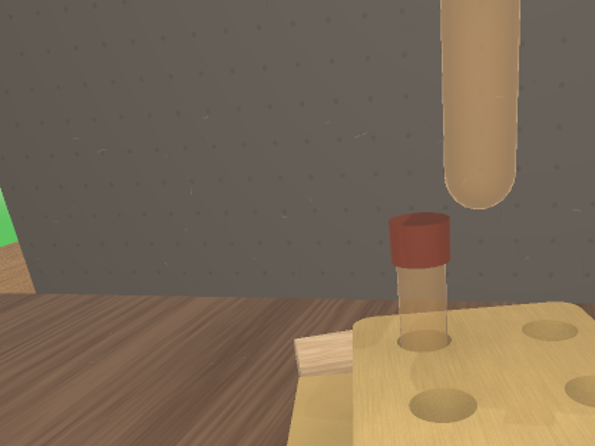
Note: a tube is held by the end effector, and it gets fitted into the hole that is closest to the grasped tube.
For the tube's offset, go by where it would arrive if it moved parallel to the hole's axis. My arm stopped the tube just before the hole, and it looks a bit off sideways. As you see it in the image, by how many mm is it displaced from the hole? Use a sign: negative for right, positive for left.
-9.2 mm
